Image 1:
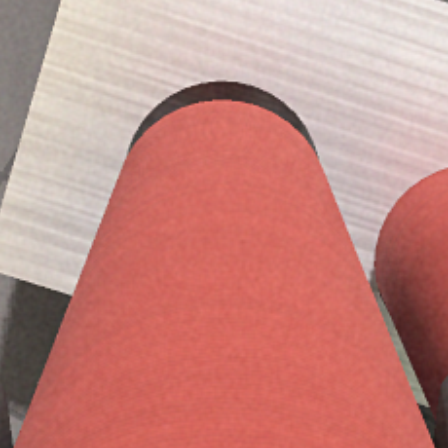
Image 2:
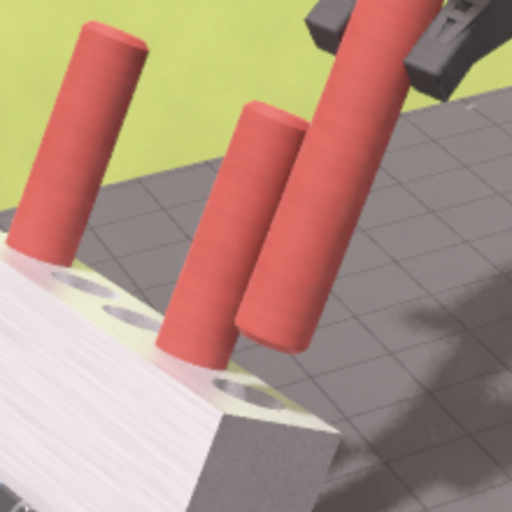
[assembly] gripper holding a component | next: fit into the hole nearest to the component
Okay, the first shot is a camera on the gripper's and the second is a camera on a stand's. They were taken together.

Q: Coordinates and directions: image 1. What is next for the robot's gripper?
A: It's lined up and straight, so slide it straight in.
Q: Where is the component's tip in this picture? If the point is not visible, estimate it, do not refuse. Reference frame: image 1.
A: (222, 204)
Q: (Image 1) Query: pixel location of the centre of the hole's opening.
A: (222, 180)
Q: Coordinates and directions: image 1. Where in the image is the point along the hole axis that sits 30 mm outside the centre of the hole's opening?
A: (222, 238)
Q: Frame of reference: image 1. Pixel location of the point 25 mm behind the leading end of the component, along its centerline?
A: (222, 262)
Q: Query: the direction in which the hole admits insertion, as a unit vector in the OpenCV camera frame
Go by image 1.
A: [0.00, -0.26, 0.97]
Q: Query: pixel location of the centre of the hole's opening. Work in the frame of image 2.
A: (248, 394)
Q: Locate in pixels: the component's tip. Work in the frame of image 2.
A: (268, 342)
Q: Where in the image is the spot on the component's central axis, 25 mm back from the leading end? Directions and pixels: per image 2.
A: (304, 249)
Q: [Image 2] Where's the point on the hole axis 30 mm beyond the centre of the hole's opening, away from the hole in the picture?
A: (291, 284)
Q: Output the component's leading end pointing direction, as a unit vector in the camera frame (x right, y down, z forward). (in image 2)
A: [-0.38, 0.91, 0.16]
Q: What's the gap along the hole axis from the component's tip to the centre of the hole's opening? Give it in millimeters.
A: 14 mm
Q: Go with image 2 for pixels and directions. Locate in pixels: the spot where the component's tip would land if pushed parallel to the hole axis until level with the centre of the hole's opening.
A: (248, 394)
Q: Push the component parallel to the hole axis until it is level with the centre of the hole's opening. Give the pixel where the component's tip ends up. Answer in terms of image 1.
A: (221, 180)
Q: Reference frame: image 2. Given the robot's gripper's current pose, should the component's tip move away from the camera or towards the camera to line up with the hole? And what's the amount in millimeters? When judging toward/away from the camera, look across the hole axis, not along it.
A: 0 mm
